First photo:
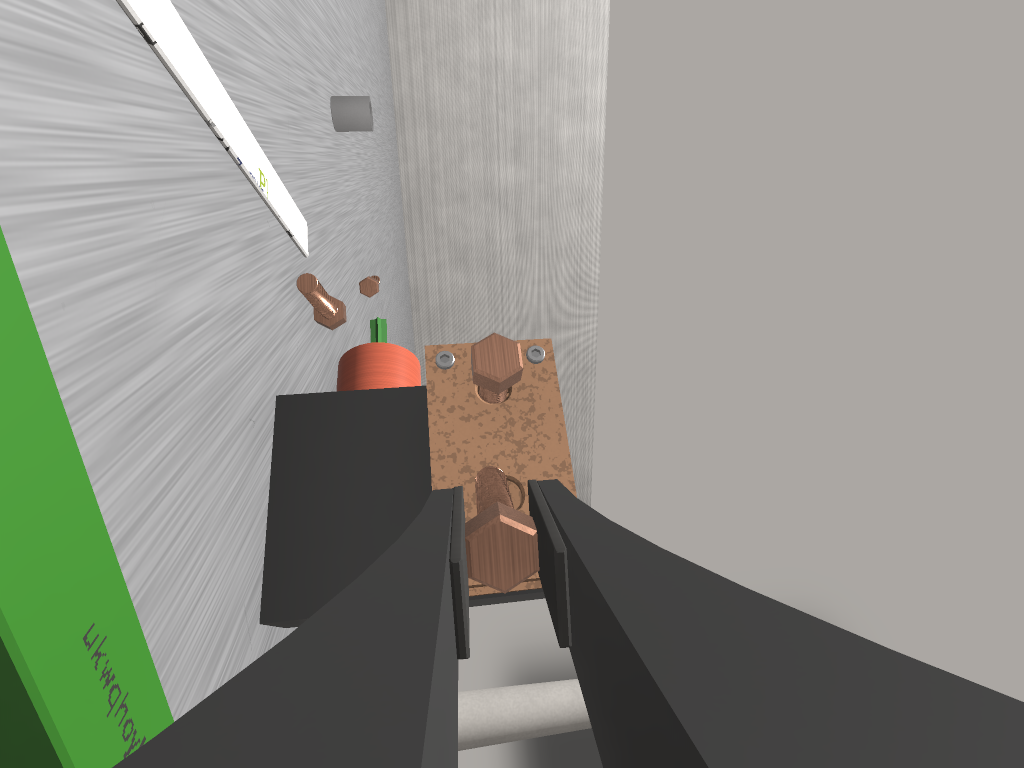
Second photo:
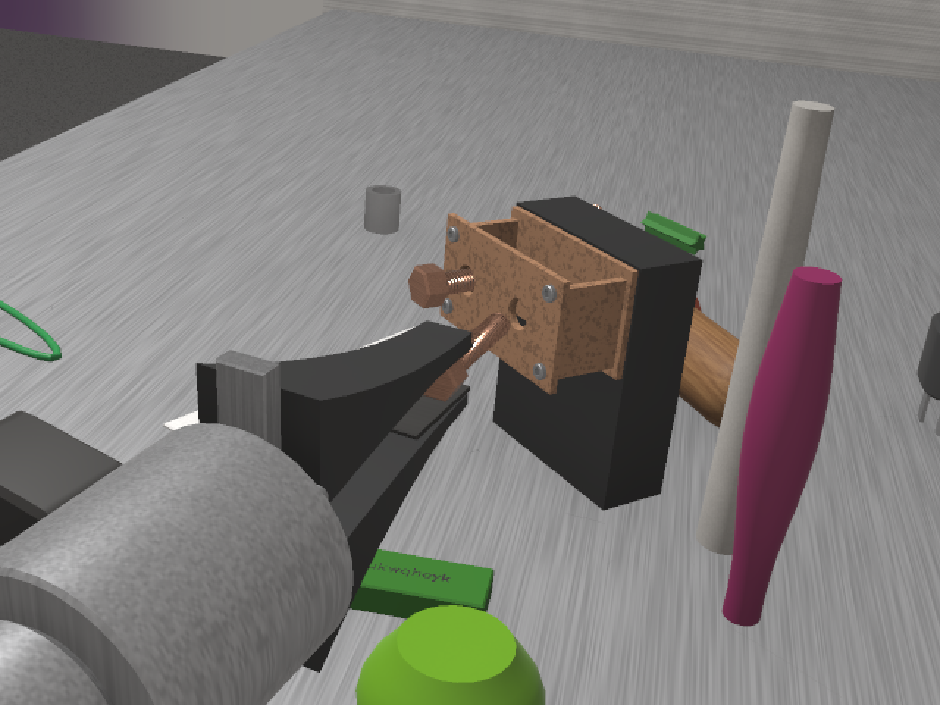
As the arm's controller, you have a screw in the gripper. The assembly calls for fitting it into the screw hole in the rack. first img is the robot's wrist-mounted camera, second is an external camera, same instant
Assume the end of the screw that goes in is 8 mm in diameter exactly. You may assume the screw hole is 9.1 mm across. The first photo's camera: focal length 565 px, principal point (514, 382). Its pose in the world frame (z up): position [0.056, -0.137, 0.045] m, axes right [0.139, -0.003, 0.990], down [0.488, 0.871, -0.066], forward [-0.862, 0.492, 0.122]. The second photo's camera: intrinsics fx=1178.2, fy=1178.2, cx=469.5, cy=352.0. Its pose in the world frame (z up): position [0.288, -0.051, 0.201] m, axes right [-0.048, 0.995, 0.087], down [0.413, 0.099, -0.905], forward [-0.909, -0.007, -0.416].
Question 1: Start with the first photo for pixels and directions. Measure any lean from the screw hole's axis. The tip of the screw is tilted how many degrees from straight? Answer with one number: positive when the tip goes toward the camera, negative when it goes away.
-32°
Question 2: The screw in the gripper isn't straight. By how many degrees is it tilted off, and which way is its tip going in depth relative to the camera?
32°, tip away from the camera
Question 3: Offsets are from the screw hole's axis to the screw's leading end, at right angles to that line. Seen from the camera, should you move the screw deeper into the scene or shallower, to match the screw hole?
Shallower
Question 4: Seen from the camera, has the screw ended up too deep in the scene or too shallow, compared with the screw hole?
Too deep
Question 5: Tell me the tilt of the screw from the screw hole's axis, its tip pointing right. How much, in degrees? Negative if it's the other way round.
-7
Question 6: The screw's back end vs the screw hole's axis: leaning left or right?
right
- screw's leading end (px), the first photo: (490, 480)
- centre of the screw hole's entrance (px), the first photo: (504, 494)
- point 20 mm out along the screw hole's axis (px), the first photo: (510, 472)
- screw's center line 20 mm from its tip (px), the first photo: (495, 507)
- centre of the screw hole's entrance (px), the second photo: (517, 314)
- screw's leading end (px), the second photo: (499, 323)
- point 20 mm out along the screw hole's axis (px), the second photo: (463, 323)
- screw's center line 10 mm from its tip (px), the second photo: (485, 335)
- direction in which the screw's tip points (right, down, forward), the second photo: [0.43, -0.38, 0.82]
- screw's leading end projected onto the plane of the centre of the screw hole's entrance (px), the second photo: (511, 321)
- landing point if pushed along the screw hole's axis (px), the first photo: (489, 485)
